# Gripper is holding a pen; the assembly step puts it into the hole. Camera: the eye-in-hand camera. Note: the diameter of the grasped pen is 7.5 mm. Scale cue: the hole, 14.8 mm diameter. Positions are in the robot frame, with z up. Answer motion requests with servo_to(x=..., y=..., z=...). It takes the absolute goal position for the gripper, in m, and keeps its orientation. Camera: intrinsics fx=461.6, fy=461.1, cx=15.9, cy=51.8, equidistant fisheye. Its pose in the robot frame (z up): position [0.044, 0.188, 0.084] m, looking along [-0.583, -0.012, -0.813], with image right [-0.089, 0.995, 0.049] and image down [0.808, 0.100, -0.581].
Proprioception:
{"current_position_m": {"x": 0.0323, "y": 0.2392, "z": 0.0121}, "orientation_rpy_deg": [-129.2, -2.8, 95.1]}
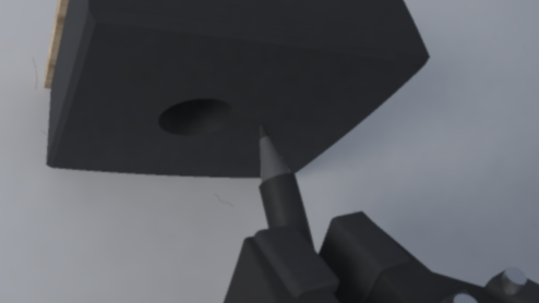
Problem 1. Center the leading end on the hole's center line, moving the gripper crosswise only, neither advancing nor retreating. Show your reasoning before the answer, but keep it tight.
Now at {"x": 0.0323, "y": 0.2392, "z": 0.0121}
Move by {"x": 0.0000, "y": -0.0149, "z": 0.0009}
x: 0.0323 + 0.0000 = 0.0323
y: 0.2392 - 0.0149 = 0.2243
z: 0.0121 + 0.0009 = 0.0130
Final answer: servo_to(x=0.0323, y=0.2243, z=0.0130)
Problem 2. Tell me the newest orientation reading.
[-129.2, -2.8, 95.1]
